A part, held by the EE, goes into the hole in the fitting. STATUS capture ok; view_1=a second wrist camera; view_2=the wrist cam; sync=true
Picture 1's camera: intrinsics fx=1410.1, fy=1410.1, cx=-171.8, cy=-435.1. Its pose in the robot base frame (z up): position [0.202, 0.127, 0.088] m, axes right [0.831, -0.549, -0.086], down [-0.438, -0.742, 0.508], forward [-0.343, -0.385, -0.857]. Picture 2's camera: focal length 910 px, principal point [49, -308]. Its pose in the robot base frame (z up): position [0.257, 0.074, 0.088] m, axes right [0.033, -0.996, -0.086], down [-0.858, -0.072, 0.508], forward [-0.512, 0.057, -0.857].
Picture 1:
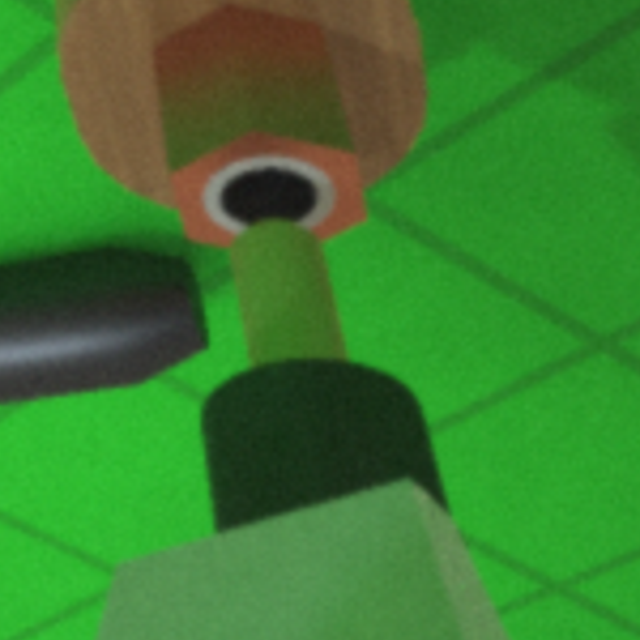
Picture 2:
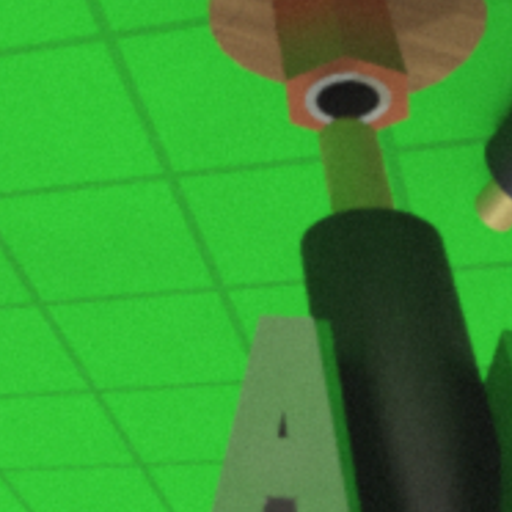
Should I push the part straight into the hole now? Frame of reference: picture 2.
Not yet. Shift the part 1 mm to the right. Then push it straight in.

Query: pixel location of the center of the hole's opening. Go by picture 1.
[268, 197]

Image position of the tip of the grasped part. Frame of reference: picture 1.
[273, 237]

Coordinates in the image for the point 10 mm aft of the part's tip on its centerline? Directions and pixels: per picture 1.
[306, 401]

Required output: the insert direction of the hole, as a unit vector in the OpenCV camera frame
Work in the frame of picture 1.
[0.09, -0.51, 0.86]

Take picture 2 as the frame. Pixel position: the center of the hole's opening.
[347, 99]

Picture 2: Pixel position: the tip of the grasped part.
[345, 129]

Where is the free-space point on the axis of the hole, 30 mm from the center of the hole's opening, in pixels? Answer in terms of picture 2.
[430, 477]

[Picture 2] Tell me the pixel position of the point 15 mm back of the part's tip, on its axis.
[381, 297]

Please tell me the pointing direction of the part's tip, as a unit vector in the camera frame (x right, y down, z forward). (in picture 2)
[0.09, -0.51, 0.86]

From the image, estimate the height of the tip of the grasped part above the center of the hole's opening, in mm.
3

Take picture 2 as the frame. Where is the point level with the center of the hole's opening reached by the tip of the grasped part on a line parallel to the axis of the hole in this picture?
[339, 98]

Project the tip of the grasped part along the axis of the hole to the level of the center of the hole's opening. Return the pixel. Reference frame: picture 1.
[264, 190]

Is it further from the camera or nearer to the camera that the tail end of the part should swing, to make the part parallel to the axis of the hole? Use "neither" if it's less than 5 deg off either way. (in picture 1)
neither
